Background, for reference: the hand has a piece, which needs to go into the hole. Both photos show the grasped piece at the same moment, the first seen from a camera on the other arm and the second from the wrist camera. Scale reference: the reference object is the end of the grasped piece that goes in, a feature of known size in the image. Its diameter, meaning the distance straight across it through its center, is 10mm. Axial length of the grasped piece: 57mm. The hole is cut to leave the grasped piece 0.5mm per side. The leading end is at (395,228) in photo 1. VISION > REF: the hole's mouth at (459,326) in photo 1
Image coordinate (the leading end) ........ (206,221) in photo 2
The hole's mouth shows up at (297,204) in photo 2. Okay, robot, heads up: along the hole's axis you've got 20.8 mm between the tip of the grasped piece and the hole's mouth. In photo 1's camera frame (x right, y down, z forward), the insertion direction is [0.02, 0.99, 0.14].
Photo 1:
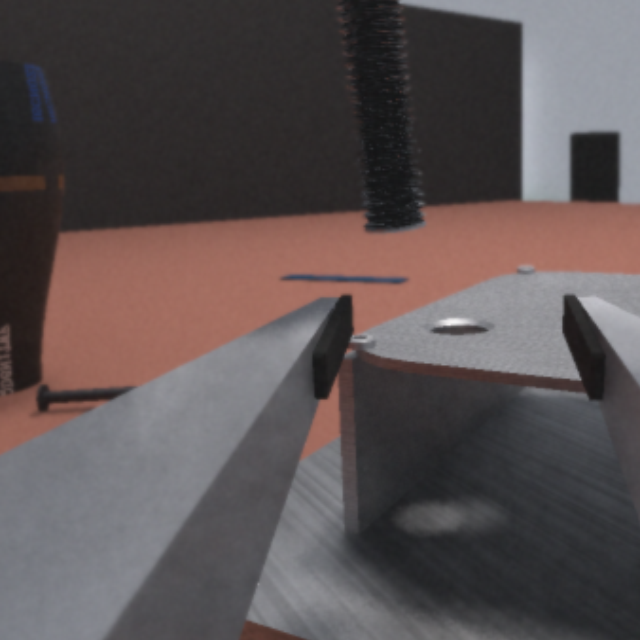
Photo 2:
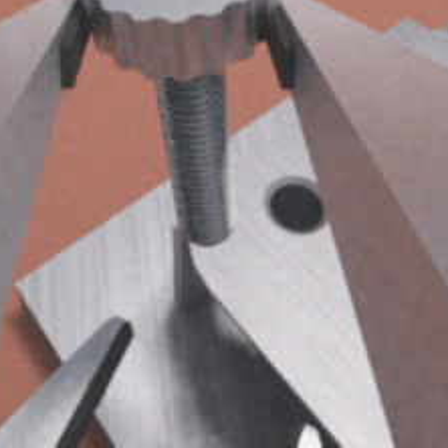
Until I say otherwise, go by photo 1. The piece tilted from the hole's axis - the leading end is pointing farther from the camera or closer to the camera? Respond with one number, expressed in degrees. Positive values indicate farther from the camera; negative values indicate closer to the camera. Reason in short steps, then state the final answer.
Leading end at (395,228)
30 mm back along its center line: (372,25)
If it were straight, that would be at (389,25)
The difference has a component of 1.6 px closer to the camera
At about 1.38 px/mm, that's 1.6 / 1.38 = 1.2 mm
Its rear end leans asin(1.2 / 30) = 2° that way, so its leading end points farther from the camera
Final answer: +2

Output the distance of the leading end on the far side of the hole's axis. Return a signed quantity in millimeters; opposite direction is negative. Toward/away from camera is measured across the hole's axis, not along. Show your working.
Photo 1: leading end at (395,228), hole at (459,326)
Photo 2: leading end at (206,221), hole at (297,204)
Let g be the gap along the axis, d the offset away from photo 1's camera, and s the offset to the right in photo 1
s ≈ -10.4 mm
In photo 1 it looks 15.0 mm out along the axis: 0.98 g + 0.22 d + 0.01 s = 15.0
In photo 2 it looks -6.4 mm out along the axis: 0.56 g + 0.82 d - 0.13 s = -6.4
Solving: g = 20.7 mm, d = -23.6 mm
Final answer: -23.6

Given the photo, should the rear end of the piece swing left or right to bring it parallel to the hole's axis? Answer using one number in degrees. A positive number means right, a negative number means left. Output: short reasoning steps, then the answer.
Leading end at (395,228)
30 mm back along its center line: (372,25)
If it were straight, that would be at (389,25)
The difference has a component of 16.6 px left
At about 6.81 px/mm, that's 16.6 / 6.81 = 2.4 mm
Its rear end leans asin(2.4 / 30) = 5° that way, so its leading end points right
Final answer: +5
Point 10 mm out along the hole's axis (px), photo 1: (458,274)
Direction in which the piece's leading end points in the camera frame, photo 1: [0.11, 0.98, 0.18]
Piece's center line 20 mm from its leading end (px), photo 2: (197,147)
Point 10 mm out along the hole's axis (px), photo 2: (302,174)
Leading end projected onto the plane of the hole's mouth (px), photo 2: (203,284)
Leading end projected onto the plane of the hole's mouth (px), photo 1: (399,360)

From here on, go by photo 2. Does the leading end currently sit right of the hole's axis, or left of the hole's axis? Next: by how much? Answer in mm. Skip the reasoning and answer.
15.9 mm left

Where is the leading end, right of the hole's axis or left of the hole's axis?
Left
